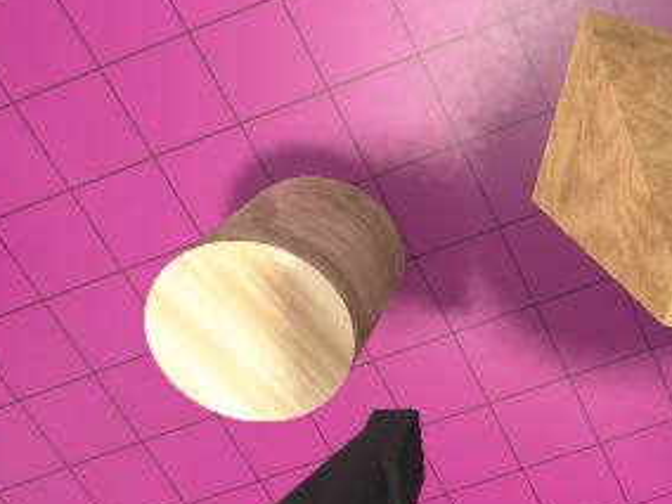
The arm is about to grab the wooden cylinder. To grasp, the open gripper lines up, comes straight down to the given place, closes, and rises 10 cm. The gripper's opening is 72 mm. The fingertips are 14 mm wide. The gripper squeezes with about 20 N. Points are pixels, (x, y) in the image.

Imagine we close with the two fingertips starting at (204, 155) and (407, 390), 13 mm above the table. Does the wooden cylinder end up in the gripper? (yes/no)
yes
